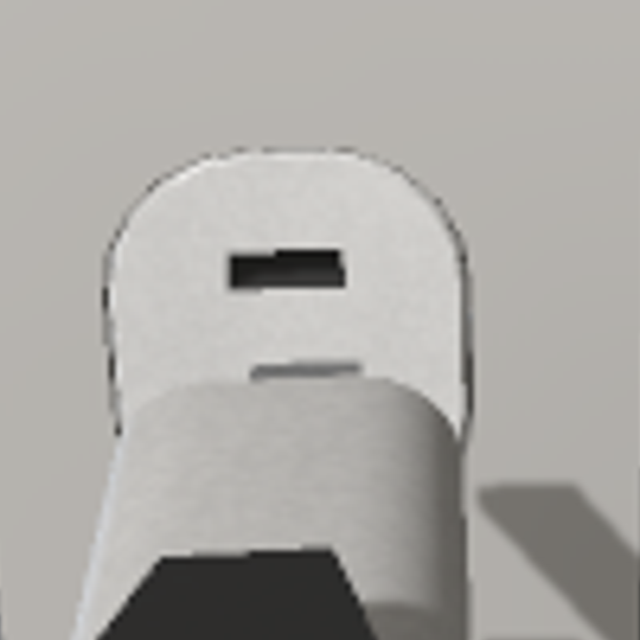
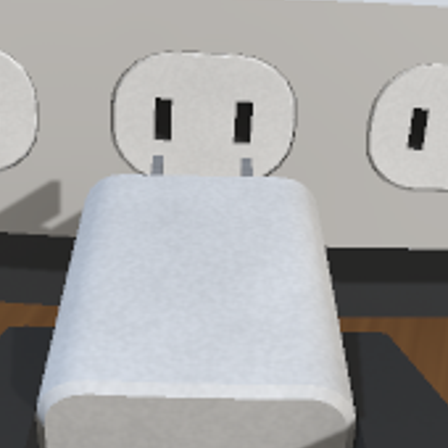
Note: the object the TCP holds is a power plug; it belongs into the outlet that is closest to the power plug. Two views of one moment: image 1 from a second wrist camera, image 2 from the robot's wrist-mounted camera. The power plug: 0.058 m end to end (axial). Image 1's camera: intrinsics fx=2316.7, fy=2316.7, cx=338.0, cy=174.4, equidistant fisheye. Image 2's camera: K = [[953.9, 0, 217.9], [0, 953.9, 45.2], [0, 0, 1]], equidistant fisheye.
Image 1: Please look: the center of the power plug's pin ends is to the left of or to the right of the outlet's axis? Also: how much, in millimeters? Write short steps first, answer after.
Leading end at [315, 464], outlet at [290, 358]
Gap along the axis ≈ 13.9 mm
Pushed straight in, it lands at [315, 357]
Its miss has a component of 25.1 px right
Scale that way ≈ 15.38 px/mm
Offset = 25.1 / 15.38 = 1.6 mm
So: Right, 1.6 mm
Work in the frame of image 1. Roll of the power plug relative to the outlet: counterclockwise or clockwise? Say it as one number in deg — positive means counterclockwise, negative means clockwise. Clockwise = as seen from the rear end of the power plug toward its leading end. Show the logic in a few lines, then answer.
Across its leading end, its midline runs from [262, 466] to [367, 462]
Matched to the outlet, that would run from [262, 465] to [368, 463]
So it's rolled about 2° counterclockwise
So: 2
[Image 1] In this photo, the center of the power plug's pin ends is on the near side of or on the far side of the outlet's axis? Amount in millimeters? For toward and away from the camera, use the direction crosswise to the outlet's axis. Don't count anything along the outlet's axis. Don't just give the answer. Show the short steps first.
Image 1: leading end at [315, 464], outlet at [290, 358]
Image 2: leading end at [202, 174], outlet at [203, 121]
Let g be the gap along the axis, d the offset away from image 1's camera, and s the offset to the right in image 1
s ≈ 1.6 mm
In image 1 it looks 6.3 mm out along the axis: 0.46 g + 0.89 d - 0.01 s = 6.3
In image 2 it looks -0.1 mm across the axis (right is positive): -1.0 d - 0.09 s = -0.1
Solving: g = 13.8 mm, d = 0.0 mm
So: 0.0 mm
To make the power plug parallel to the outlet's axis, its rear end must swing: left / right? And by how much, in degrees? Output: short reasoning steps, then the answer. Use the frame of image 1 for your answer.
Leading end at [315, 464]
10 mm back along its center line: [308, 554]
If it were straight, that would be at [315, 553]
The difference has a component of 7.0 px left
At about 17.9 px/mm, that's 7.0 / 17.9 = 0.4 mm
Its rear end leans asin(0.4 / 10) = 2° that way, so its leading end points right
So: Right, 2 degrees
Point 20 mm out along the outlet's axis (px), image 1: [286, 518]
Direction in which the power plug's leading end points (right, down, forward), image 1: [0.03, -0.40, 0.92]
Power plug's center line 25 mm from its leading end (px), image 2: [199, 270]
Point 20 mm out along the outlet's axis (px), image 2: [202, 187]
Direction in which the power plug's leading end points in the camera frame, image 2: [0.00, -0.35, 0.94]
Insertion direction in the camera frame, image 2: [-0.01, -0.39, 0.92]
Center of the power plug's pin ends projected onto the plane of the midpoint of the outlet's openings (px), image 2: [202, 130]
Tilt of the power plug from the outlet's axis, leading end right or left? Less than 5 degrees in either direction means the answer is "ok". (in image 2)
ok
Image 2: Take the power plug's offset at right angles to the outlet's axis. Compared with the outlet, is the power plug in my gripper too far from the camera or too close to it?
It's too far from the camera.
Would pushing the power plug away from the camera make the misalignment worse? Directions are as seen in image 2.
Yes
